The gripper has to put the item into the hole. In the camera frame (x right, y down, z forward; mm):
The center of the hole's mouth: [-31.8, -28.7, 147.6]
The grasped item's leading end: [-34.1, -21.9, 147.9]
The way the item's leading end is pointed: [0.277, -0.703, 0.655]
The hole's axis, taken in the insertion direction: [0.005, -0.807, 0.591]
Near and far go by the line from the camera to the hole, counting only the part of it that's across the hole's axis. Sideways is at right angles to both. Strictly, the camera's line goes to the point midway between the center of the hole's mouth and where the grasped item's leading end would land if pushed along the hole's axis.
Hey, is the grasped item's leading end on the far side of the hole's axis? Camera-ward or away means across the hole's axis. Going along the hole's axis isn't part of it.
Yes
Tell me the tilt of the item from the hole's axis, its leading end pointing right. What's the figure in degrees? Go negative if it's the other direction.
+17
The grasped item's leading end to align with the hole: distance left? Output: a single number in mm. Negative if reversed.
-0.8
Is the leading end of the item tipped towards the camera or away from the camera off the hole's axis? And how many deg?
Away, 1°
